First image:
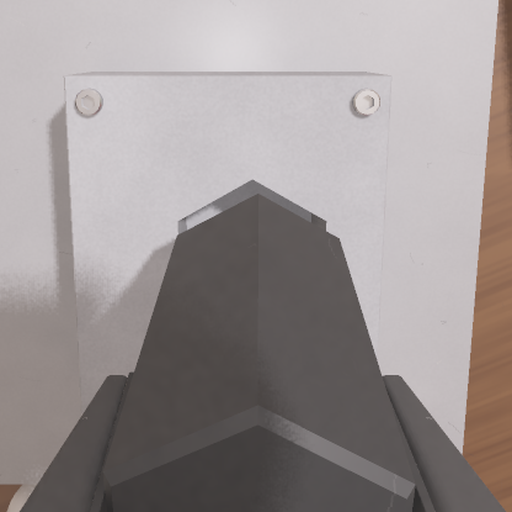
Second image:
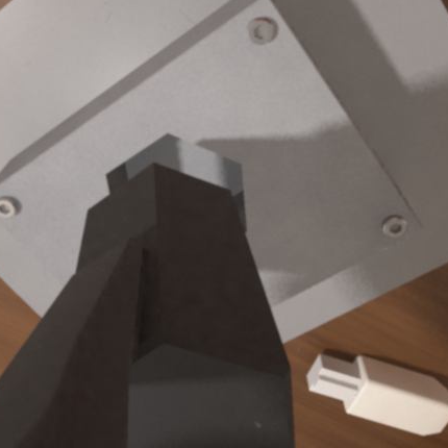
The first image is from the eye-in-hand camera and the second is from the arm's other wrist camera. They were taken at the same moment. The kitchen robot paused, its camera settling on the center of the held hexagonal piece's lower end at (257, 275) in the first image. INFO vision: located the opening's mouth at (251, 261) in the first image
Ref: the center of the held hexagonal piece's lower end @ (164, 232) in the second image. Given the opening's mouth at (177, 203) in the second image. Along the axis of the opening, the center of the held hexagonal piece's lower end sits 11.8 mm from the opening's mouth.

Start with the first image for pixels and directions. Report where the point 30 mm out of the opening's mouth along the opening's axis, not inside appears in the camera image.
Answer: (258, 332)
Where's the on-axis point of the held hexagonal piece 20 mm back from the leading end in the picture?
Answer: (256, 340)
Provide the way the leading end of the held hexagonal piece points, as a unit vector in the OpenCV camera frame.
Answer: [0.05, -0.30, 0.95]
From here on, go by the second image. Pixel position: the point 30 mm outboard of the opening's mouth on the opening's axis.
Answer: (165, 282)
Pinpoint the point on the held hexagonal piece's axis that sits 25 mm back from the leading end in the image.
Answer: (169, 304)
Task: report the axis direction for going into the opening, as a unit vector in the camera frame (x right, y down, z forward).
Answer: [0.06, -0.40, 0.92]
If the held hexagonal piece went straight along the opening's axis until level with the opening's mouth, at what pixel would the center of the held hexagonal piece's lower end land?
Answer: (169, 206)
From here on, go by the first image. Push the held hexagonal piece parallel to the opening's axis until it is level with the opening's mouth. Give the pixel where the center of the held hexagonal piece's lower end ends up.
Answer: (254, 252)
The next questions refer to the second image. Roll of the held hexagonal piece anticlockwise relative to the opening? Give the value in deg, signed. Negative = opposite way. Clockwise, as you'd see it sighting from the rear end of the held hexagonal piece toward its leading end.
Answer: 0
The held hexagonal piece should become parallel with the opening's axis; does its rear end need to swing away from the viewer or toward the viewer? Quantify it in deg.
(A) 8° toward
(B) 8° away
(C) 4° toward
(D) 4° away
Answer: D
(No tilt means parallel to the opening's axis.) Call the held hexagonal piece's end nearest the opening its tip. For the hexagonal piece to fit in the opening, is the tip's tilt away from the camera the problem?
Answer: Yes
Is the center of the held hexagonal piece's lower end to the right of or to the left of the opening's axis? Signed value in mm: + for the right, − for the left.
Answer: -1.9
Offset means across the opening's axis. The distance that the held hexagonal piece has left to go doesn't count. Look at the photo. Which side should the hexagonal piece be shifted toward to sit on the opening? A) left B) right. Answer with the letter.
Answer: B
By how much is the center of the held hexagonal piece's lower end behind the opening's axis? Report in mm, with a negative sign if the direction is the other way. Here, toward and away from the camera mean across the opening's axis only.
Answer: 1.1
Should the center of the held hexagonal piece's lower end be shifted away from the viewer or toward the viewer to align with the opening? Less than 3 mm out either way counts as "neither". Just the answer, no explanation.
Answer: neither
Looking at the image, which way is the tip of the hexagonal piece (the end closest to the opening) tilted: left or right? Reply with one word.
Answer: left
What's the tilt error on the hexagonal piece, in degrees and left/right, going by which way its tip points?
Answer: 7° left
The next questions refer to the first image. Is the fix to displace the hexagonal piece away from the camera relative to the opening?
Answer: Yes
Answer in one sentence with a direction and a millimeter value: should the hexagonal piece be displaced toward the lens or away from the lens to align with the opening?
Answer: It should be displaced 2.0 mm away from the lens.
